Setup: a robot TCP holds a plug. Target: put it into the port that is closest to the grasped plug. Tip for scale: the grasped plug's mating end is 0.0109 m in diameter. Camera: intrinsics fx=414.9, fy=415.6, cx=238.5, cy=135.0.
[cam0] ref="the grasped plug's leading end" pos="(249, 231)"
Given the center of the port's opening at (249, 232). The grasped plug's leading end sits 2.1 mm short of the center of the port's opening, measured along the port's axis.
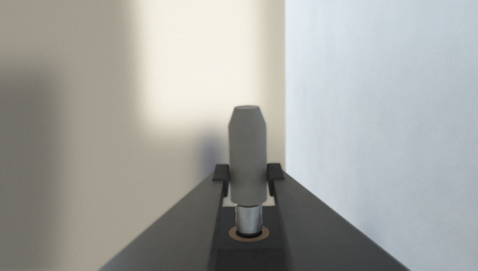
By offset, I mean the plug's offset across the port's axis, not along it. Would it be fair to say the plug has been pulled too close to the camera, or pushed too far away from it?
pulled
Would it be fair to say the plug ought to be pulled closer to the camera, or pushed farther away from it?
pushed
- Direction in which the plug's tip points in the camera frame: [0.03, 0.98, 0.22]
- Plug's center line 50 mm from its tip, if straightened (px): (246, 109)
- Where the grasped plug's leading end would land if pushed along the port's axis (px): (249, 235)
